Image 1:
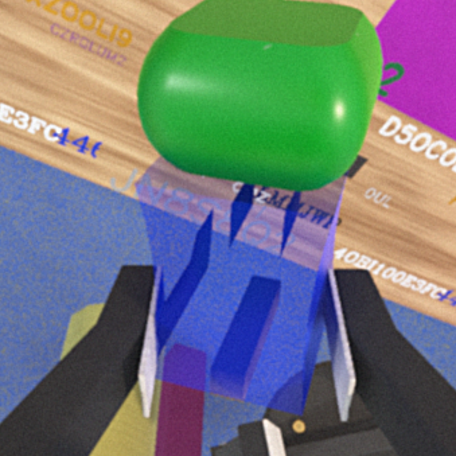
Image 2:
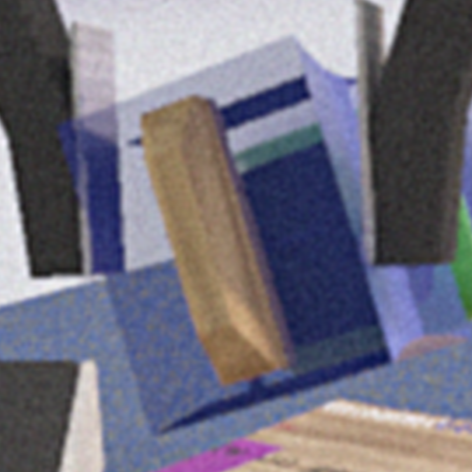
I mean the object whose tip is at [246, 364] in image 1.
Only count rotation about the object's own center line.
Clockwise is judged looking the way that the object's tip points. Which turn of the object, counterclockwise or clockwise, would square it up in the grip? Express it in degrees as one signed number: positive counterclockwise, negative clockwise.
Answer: 16
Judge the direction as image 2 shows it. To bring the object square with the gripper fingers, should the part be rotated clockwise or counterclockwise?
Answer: clockwise
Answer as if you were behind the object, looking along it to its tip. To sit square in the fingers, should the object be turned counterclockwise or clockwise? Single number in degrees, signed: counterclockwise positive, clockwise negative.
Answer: 16
